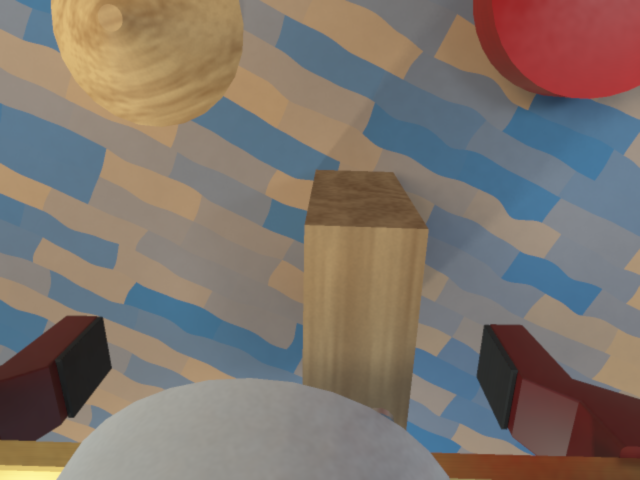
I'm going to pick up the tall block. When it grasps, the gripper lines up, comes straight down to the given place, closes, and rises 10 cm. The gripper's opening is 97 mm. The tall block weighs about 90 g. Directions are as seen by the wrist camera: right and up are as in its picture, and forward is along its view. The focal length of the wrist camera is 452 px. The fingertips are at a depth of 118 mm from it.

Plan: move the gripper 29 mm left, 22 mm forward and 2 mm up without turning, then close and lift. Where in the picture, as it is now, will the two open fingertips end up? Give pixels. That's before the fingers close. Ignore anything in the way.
(47, 320) and (358, 327)

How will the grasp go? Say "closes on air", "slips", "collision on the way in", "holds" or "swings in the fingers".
collision on the way in

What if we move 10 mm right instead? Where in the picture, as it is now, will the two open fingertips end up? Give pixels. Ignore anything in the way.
(145, 342) and (517, 350)

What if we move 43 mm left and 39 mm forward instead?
(38, 317) and (314, 322)

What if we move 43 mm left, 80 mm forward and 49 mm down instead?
(95, 413) and (315, 419)

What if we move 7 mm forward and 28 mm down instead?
(119, 436) and (470, 446)
